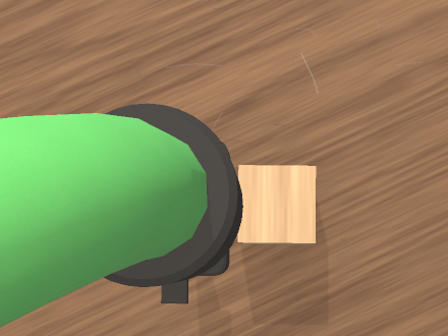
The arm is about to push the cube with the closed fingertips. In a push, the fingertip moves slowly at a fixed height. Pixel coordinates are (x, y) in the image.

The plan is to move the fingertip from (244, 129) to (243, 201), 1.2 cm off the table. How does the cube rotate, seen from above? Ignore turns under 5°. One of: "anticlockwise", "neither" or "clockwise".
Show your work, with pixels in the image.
In the image, it goes mostly down.
The center of mass is at (276, 206).
The push's line passes left of the center of mass.
Pushing down, left of the center of mass, turns it counterclockwise.
Answer: anticlockwise
